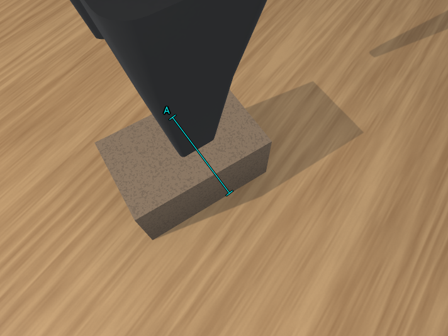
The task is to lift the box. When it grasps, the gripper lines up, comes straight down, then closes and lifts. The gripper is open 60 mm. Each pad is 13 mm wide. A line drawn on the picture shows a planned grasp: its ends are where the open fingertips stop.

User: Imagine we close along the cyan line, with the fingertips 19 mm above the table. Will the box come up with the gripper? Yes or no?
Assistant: Yes
